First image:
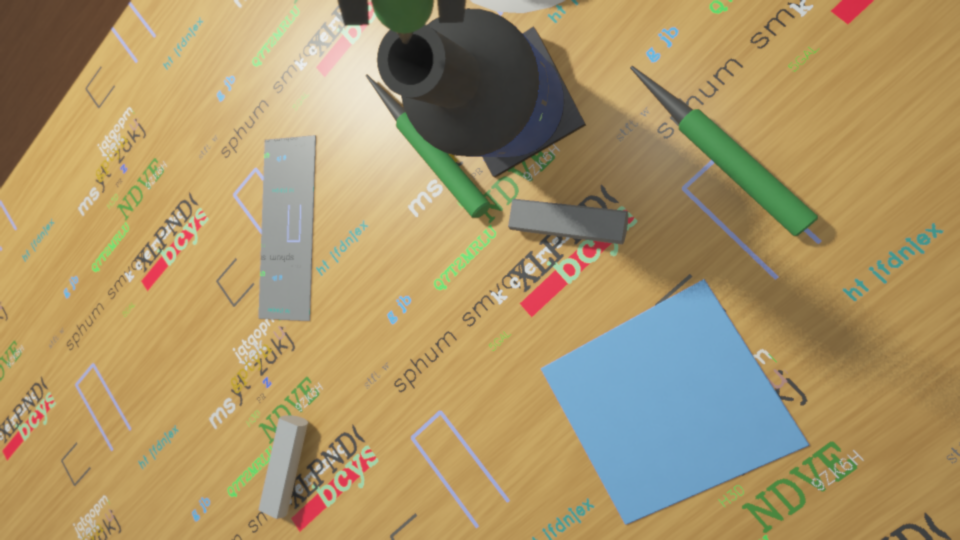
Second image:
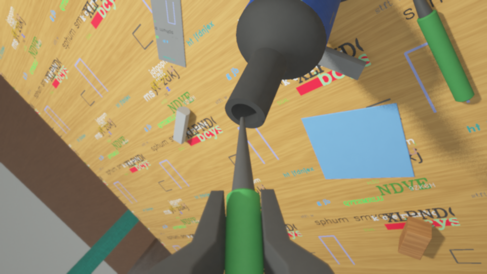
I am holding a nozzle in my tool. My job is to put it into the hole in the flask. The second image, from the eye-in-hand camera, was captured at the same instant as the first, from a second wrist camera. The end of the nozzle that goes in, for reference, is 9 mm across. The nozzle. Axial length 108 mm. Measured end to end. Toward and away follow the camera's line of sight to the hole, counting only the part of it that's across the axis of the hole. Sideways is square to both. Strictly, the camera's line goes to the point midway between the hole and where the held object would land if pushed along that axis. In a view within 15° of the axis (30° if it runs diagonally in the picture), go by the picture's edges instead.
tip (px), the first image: (405, 40)
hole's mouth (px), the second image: (244, 114)
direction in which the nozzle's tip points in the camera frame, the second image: [-0.01, -0.80, 0.60]
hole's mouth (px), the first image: (410, 59)
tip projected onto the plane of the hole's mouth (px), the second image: (246, 109)
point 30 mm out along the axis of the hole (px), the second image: (219, 166)
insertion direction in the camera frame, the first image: [0.25, -0.18, 0.95]
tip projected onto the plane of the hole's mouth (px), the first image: (413, 44)
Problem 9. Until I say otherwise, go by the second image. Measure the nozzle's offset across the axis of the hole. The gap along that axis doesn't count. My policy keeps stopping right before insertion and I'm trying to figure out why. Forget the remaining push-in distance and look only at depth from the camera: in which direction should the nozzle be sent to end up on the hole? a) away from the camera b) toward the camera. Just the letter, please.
a
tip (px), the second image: (242, 118)
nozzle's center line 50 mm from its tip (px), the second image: (243, 228)
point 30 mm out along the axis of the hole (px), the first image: (362, 38)
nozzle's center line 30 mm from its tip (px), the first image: (403, 10)
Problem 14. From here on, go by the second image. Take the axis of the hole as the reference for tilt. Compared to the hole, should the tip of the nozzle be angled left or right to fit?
Right.
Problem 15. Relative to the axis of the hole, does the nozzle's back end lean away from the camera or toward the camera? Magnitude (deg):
toward, 6.7°
